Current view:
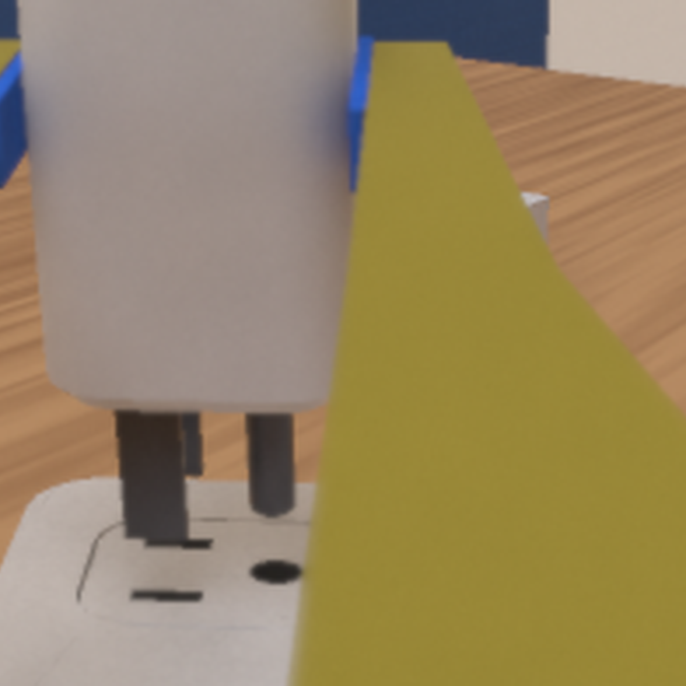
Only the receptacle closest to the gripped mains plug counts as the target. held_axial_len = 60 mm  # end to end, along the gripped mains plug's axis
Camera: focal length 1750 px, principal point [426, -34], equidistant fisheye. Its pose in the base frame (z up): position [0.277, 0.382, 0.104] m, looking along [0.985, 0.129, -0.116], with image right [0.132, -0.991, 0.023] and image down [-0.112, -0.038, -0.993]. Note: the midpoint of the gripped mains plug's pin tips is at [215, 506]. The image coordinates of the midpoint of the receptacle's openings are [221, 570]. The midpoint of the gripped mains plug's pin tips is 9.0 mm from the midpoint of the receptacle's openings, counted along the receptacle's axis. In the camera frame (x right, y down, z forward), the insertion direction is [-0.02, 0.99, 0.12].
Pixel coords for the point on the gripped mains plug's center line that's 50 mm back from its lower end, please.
[192, 37]

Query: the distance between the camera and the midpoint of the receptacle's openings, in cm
18.8 cm

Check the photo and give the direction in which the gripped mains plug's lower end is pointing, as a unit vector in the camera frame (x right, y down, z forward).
[0.00, 0.97, 0.24]

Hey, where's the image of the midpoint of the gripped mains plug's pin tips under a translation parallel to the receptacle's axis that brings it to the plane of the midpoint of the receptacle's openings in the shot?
[217, 584]

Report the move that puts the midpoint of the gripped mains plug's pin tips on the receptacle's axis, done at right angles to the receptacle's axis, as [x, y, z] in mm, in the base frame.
[3.2, 0.4, 0.0]

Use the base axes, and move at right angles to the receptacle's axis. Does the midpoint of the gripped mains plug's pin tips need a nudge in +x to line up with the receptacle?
Yes

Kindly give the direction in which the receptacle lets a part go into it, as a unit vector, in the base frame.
[0.00, 0.00, -1.00]

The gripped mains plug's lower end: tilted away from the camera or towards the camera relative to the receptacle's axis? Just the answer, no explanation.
Away

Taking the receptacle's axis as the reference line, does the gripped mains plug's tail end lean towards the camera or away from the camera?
Towards

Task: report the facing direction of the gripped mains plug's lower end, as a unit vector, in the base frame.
[0.13, -0.01, -0.99]

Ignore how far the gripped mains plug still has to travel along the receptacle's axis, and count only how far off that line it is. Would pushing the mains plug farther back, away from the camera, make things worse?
No

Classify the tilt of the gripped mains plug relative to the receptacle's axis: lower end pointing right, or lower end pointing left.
Right

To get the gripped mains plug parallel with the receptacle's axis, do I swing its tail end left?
No
